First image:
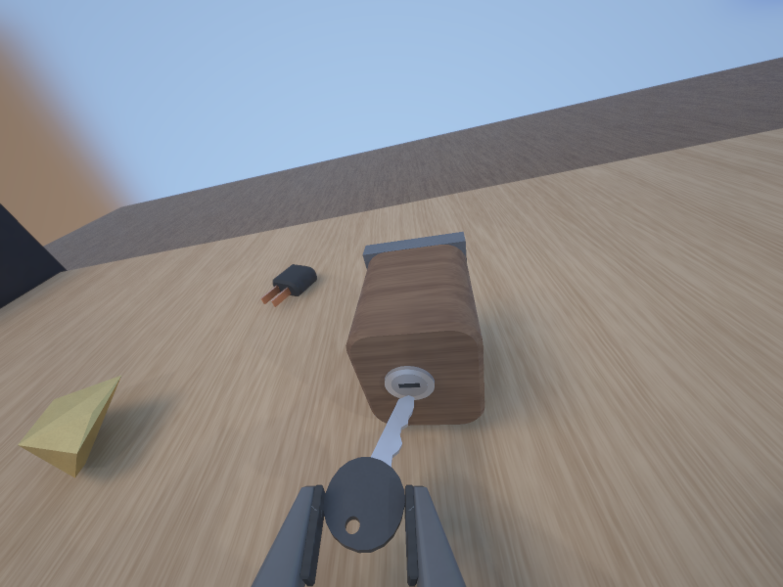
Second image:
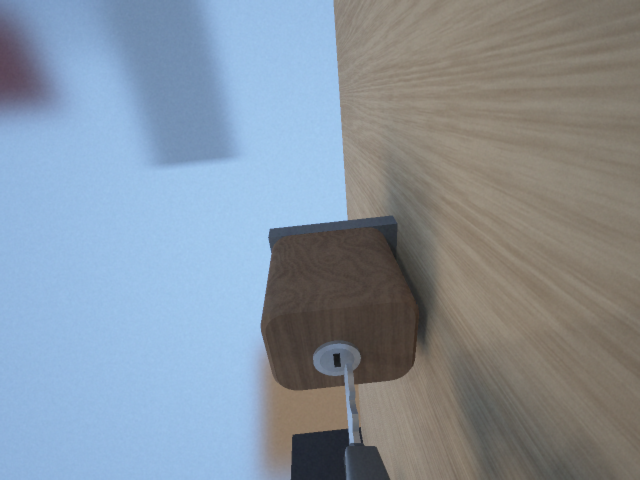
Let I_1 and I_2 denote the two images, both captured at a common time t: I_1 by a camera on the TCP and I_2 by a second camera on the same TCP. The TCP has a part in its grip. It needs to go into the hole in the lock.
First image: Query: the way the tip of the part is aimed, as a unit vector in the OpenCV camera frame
[0.42, -0.58, 0.70]
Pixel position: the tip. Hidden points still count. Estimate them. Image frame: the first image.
(411, 398)
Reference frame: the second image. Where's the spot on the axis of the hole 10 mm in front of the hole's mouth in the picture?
(339, 383)
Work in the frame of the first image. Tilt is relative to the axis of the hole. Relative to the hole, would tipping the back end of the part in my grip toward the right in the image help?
Yes
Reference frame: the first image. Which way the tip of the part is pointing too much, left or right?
It points too much to the right.
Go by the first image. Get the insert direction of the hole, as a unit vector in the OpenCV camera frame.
[0.10, -0.62, 0.78]
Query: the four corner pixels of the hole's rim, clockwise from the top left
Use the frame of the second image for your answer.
(333, 353), (339, 353), (341, 366), (334, 367)
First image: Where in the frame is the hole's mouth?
(409, 385)
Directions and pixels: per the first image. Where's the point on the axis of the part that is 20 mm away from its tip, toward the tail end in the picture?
(388, 447)
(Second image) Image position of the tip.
(348, 364)
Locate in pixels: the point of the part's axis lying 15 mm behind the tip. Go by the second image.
(352, 408)
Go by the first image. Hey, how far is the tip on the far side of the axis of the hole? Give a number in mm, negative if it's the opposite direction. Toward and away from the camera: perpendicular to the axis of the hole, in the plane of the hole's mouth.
3.9
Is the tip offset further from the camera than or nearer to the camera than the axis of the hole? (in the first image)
Further
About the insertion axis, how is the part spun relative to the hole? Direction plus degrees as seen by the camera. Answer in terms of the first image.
CW 12°
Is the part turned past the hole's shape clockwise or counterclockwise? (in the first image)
clockwise
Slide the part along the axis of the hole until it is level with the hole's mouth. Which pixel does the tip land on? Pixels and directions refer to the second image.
(347, 358)
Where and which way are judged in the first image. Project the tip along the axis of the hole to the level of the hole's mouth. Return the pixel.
(411, 392)
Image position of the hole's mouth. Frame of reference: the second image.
(337, 360)
